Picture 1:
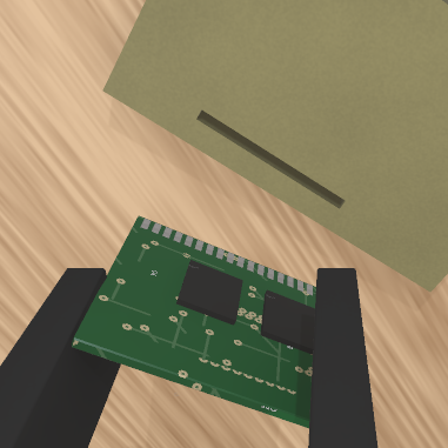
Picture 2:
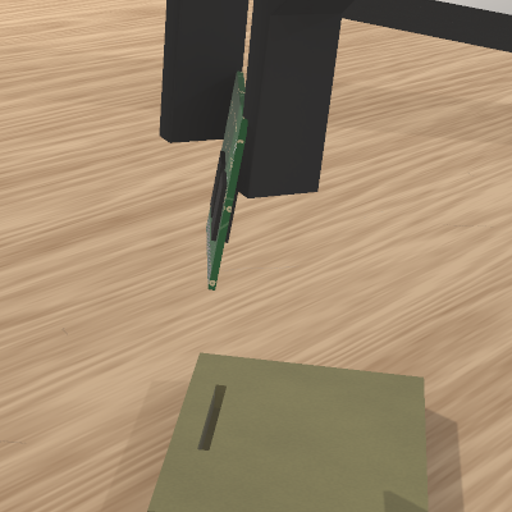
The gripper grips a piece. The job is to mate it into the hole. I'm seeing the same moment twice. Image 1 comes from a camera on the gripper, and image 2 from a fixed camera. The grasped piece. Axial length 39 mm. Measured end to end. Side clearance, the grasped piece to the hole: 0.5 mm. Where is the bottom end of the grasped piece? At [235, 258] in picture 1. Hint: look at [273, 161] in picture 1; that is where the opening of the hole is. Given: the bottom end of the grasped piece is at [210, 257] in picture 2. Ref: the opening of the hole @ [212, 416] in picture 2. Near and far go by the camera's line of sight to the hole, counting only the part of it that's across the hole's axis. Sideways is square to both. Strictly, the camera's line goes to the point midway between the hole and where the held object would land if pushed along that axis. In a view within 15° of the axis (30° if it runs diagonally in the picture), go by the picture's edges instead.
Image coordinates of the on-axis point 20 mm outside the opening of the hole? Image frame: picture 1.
[259, 199]

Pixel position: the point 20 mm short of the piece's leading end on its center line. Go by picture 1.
[224, 316]

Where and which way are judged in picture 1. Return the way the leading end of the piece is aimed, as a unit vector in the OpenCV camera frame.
[-0.04, -0.49, 0.87]

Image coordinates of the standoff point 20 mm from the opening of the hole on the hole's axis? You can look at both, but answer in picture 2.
[220, 334]

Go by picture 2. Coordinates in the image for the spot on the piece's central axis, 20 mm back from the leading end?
[226, 174]

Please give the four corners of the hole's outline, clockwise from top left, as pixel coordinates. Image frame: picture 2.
[215, 384], [226, 385], [209, 450], [197, 449]

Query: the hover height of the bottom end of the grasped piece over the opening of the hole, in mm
38.0

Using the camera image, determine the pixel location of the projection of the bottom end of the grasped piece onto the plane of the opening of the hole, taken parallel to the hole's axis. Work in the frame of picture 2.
[195, 415]

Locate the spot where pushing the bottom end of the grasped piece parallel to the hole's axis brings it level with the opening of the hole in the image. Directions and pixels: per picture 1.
[266, 174]

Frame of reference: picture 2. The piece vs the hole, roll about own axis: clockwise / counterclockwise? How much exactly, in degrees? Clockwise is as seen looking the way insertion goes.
7° counterclockwise

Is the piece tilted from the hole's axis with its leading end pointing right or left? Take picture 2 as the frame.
Left

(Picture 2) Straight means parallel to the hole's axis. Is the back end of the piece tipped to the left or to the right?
right

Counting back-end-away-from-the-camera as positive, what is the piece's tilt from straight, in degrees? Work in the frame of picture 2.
-4 degrees

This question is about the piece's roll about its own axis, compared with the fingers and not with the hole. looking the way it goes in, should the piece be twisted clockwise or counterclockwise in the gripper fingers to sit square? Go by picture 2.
counterclockwise

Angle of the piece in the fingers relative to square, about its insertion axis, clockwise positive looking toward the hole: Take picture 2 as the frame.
+26°

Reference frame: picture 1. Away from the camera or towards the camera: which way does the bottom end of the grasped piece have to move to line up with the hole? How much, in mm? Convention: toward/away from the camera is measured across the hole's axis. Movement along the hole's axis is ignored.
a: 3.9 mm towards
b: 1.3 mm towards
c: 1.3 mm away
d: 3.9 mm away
a

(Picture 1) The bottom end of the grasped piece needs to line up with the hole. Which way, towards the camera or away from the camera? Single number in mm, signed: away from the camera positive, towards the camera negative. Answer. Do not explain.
-3.9
